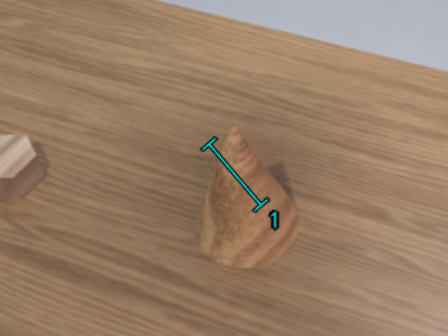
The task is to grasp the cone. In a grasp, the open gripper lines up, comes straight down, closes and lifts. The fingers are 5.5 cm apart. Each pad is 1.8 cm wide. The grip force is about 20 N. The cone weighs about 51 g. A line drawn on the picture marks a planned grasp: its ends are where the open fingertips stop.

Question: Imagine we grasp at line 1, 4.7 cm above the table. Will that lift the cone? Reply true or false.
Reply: true
